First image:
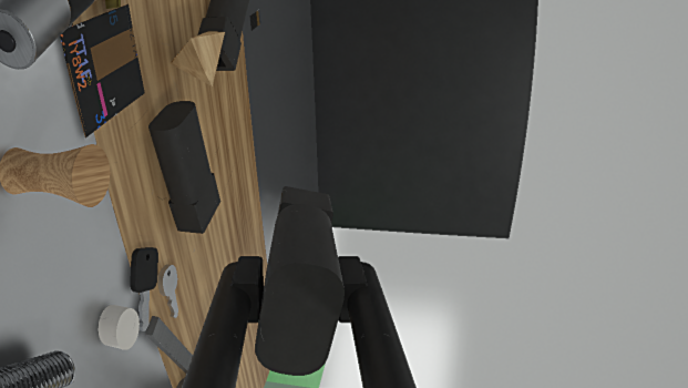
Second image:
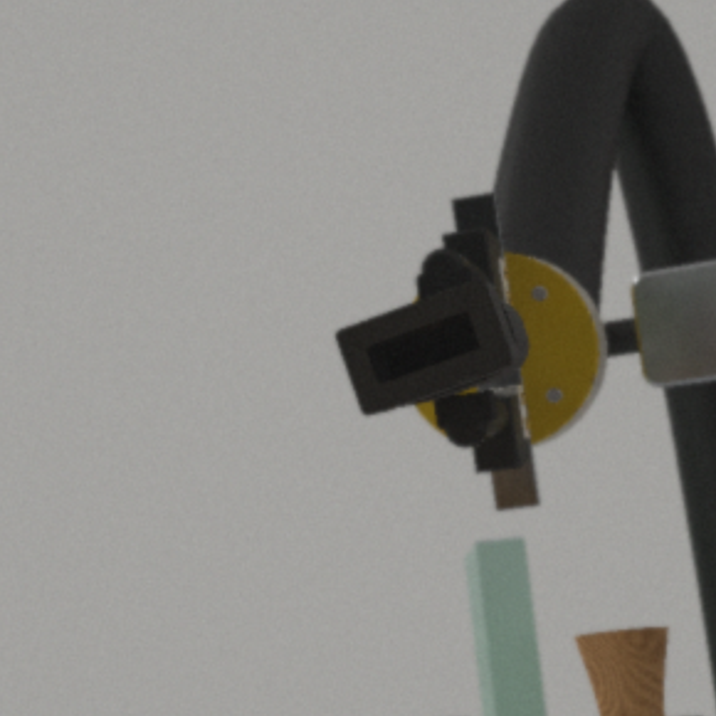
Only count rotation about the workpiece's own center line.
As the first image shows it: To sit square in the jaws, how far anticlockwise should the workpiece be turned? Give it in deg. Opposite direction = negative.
+11

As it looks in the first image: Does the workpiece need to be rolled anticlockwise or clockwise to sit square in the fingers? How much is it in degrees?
anticlockwise, 11°

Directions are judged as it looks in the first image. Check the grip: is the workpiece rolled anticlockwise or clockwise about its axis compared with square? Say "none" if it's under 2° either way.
clockwise

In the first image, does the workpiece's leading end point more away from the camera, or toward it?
away
